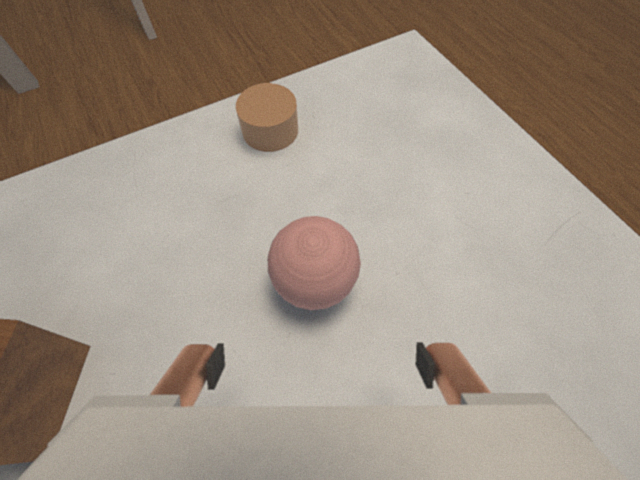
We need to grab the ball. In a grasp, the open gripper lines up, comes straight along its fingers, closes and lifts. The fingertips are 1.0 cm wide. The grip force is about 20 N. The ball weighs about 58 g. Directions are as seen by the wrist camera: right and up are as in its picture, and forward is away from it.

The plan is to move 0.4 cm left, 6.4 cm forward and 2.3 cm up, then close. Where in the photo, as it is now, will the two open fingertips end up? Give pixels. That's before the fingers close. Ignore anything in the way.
(248, 275) and (378, 275)

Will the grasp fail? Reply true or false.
true

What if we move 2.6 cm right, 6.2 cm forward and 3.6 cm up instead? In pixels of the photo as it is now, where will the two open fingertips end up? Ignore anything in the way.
(301, 253) and (432, 253)

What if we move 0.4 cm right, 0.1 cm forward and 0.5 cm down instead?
(235, 365) and (424, 364)

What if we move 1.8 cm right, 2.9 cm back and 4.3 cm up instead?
(259, 240) and (501, 239)

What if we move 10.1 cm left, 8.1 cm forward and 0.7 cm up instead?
(93, 299) and (212, 298)
